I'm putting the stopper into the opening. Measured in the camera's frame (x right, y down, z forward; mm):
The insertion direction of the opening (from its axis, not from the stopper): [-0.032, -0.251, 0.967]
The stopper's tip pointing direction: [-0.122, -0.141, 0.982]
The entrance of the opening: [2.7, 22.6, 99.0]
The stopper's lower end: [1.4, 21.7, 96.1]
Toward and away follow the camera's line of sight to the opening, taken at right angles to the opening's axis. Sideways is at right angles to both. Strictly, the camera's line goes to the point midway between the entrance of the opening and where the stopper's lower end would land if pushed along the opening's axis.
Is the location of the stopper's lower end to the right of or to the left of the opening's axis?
Left

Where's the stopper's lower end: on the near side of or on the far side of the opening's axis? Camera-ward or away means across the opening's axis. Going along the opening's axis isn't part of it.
Near side

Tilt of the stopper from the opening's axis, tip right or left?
Left
